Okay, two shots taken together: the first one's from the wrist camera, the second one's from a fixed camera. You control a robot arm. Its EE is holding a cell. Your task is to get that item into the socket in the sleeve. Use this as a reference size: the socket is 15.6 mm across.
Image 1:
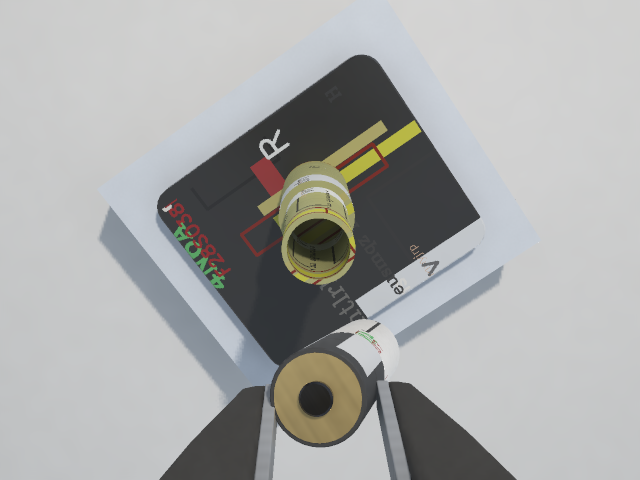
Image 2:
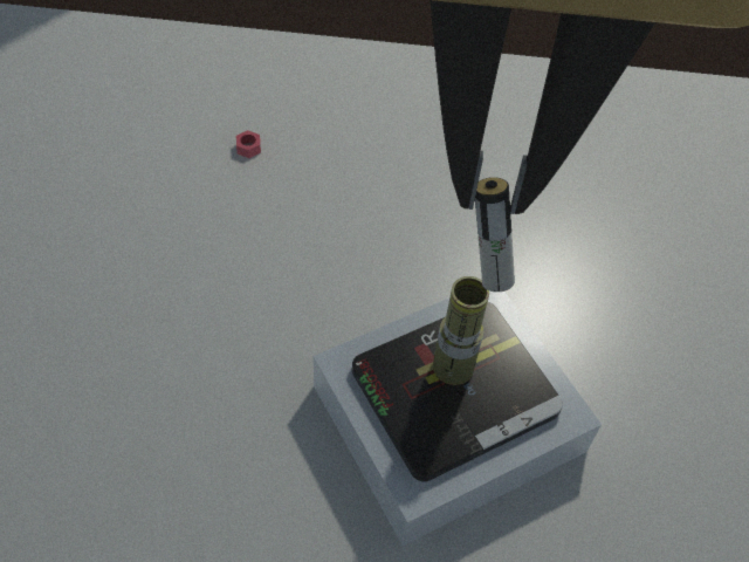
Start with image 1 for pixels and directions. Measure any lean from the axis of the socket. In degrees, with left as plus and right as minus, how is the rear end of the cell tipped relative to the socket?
+10.2°

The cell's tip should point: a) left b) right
a

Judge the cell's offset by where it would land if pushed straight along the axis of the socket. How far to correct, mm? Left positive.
7.4 mm

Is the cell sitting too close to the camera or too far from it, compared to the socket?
Too far

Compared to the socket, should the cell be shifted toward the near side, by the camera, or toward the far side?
Toward the near side, 15.6 mm.

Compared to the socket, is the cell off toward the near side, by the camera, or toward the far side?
Toward the far side, 15.6 mm.

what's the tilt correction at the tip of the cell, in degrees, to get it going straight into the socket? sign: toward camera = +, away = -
+17.7°

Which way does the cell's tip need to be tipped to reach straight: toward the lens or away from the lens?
Toward the lens, by 17.7°.

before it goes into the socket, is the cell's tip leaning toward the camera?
no
